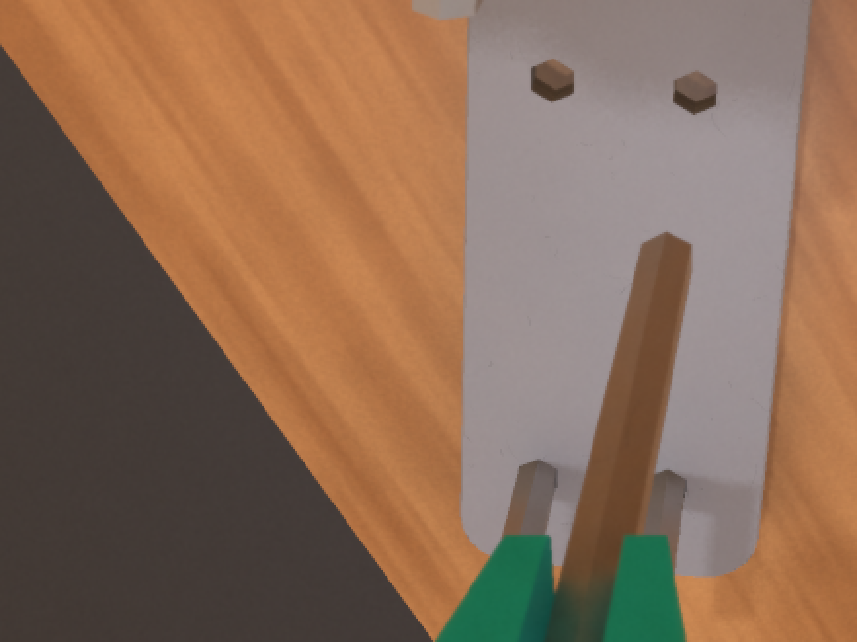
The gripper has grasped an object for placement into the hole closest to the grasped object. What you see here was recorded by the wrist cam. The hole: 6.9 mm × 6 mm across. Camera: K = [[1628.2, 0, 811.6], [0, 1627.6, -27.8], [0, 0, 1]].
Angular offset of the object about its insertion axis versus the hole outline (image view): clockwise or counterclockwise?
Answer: counterclockwise
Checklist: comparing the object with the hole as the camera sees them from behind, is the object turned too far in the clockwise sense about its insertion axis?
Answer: No
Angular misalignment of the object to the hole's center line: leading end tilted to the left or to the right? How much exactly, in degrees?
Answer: Right, 1°
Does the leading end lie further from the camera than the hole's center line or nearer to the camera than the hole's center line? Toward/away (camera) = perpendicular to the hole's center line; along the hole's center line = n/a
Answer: Nearer
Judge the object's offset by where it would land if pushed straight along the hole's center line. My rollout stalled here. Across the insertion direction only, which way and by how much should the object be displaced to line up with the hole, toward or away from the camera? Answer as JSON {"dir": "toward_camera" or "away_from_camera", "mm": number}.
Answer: {"dir": "away_from_camera", "mm": 1}
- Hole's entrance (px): [695, 93]
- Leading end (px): [667, 254]
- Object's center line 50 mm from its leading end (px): [602, 558]
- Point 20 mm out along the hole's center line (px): [684, 161]
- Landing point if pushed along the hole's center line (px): [695, 87]
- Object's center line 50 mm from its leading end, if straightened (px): [615, 563]
